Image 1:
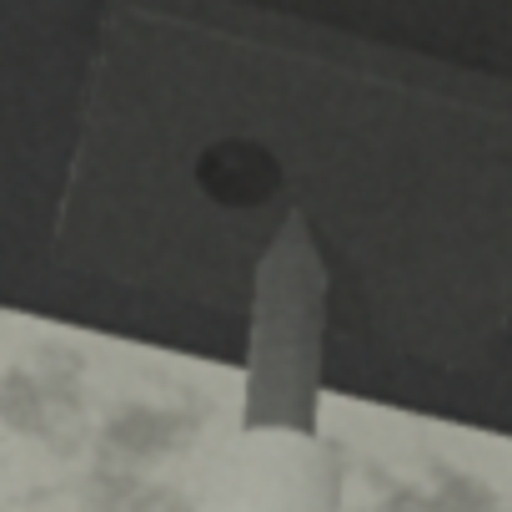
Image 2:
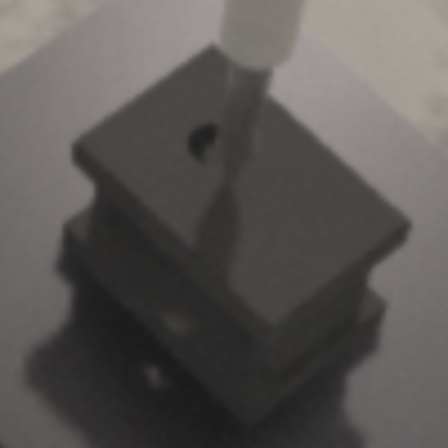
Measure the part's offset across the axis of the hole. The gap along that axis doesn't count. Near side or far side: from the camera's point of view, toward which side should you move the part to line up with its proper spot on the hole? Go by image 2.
Far side
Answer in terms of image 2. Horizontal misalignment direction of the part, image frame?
right
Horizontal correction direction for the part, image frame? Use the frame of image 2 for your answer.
left
